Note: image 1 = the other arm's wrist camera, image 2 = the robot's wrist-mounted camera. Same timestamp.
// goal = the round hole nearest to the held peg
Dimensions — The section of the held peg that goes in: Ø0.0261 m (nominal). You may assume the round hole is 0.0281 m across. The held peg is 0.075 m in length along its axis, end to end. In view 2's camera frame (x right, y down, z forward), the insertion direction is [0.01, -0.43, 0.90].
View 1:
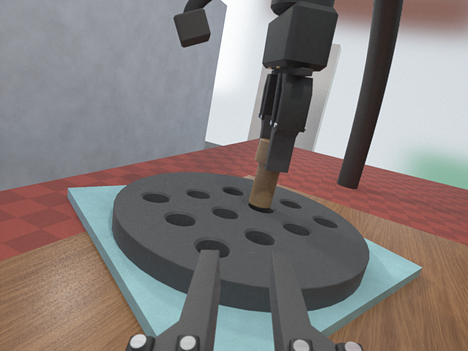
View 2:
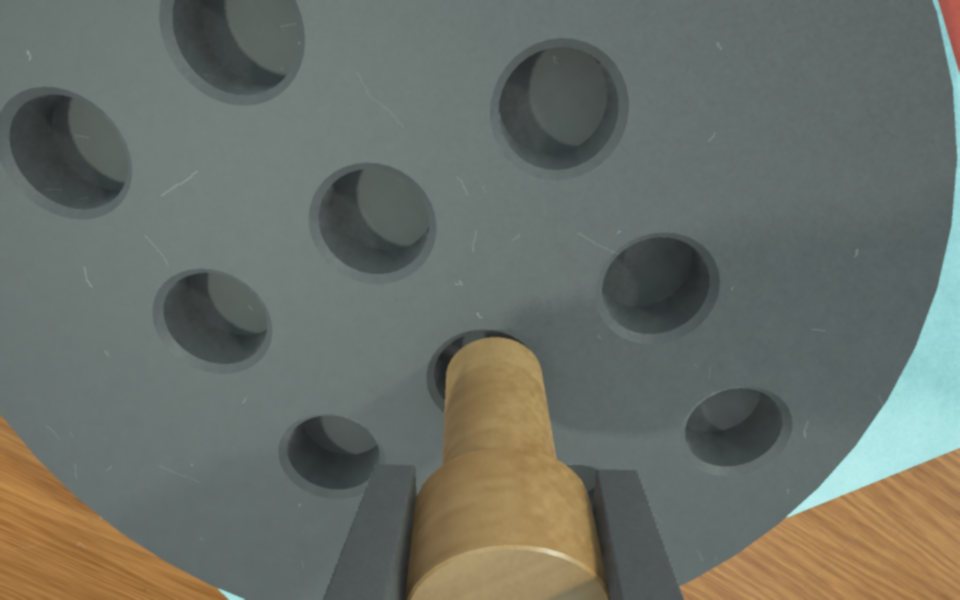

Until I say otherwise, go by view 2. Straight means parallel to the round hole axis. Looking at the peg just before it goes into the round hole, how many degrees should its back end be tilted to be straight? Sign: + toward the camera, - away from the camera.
+3°

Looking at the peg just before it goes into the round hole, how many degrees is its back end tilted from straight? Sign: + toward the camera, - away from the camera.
-3°

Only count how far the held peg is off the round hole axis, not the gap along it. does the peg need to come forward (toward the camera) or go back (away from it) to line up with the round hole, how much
back, 3 mm

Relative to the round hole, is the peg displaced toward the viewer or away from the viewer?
Toward the viewer

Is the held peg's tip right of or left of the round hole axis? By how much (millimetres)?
right, 3 mm

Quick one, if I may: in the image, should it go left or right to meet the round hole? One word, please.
left
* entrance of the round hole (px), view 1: (261,207)
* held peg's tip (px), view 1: (259,204)
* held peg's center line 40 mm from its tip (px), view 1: (268,172)
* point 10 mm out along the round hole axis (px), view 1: (263,199)
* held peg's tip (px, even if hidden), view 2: (493,374)
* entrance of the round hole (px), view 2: (483,380)
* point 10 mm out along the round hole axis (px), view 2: (483,400)
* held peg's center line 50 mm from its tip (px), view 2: (502,512)
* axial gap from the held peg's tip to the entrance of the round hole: 2 mm
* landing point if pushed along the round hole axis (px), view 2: (493,371)
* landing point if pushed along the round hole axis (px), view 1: (258,206)

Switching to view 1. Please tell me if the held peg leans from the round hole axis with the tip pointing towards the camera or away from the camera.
towards
